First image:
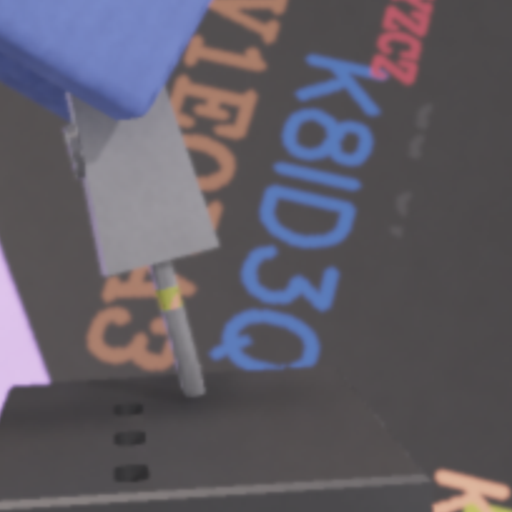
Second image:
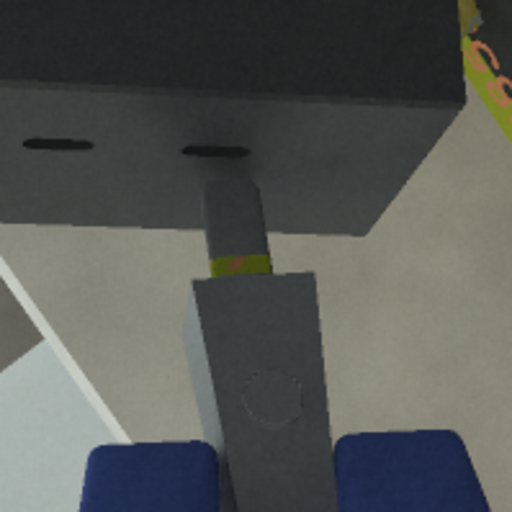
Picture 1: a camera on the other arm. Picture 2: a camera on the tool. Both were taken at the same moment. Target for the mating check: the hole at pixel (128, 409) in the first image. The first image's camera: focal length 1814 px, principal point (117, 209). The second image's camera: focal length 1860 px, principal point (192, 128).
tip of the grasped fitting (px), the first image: (194, 393)
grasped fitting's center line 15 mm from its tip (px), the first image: (147, 217)
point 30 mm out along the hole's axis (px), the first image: (104, 39)
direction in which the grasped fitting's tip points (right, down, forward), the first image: [0.26, 0.97, -0.01]
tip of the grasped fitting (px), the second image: (227, 184)
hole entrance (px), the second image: (216, 151)
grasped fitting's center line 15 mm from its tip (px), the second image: (253, 344)
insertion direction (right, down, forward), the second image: [-0.02, -0.92, 0.39]
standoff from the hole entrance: 0.6 mm
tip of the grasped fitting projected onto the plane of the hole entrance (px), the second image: (227, 177)
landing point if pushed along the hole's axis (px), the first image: (195, 401)
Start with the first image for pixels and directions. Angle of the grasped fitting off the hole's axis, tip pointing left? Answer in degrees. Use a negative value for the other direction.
-11
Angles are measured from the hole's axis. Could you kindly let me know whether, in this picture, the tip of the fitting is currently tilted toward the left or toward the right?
The tip is tilted toward the right.
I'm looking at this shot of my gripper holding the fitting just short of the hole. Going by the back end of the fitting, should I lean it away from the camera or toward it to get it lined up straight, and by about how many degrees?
Toward the camera, 4°
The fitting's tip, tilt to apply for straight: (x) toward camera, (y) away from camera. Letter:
y
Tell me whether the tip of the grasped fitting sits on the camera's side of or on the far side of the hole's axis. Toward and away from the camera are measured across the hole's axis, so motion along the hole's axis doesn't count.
far side
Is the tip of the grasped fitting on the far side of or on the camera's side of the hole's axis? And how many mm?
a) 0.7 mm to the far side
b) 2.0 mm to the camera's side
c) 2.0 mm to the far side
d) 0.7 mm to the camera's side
c
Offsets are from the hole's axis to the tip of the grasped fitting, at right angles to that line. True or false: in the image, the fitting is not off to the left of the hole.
True
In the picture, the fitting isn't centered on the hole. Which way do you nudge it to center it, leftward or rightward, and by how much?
Leftward, 5.4 mm
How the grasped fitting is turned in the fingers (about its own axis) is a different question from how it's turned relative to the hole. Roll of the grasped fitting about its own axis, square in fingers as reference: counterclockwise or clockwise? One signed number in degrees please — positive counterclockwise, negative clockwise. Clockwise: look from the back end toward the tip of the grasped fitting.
-7
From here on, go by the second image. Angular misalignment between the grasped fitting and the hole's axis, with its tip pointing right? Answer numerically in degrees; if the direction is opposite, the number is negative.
-6
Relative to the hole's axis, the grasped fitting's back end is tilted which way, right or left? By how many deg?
6 degrees right
